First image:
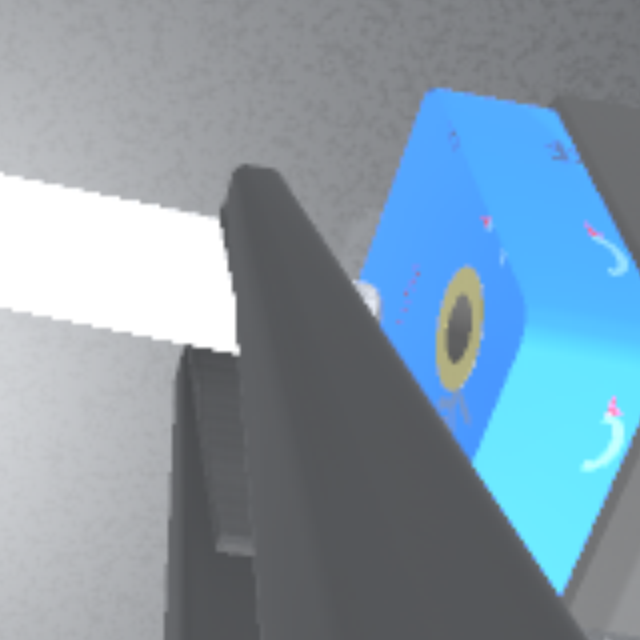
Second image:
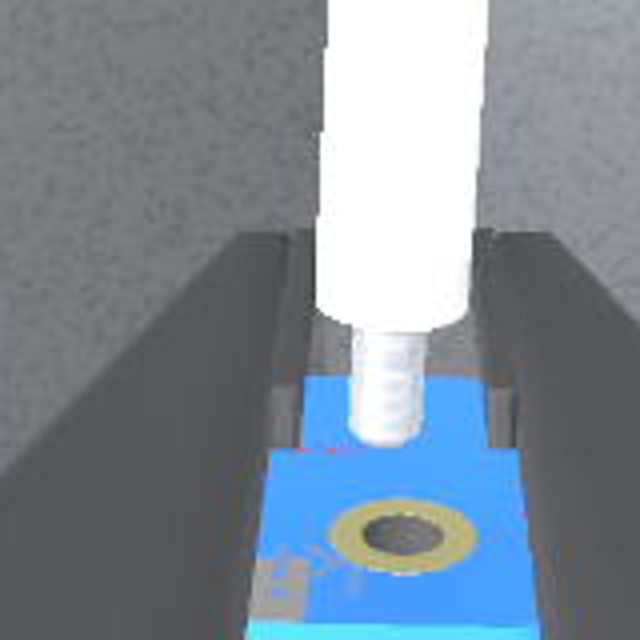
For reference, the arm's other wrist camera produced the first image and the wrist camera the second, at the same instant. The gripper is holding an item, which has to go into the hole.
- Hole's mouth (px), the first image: x=459, y=328
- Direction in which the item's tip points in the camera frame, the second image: [-0.05, 0.98, 0.21]
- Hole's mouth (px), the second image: x=402, y=535
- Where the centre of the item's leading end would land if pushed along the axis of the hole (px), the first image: x=449, y=328
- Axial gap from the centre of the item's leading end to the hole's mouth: 7.1 mm

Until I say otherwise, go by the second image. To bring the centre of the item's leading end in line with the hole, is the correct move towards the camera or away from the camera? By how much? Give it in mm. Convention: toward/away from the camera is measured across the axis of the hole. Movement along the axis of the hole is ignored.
Towards, 2.0 mm
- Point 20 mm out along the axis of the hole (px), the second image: x=409, y=287
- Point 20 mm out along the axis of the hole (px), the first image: x=245, y=290
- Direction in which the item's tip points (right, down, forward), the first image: [0.97, 0.21, 0.11]
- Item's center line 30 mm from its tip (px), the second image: x=405, y=56

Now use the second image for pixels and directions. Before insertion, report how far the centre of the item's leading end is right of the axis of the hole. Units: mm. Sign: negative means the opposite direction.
-1.6
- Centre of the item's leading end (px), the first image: x=374, y=315
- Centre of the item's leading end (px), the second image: x=384, y=436

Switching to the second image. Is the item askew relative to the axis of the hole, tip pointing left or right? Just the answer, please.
Left

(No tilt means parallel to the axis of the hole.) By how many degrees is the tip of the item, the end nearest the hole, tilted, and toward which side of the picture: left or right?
1.7° to the left
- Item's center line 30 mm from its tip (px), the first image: x=56, y=251
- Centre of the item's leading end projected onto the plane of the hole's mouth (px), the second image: x=381, y=521
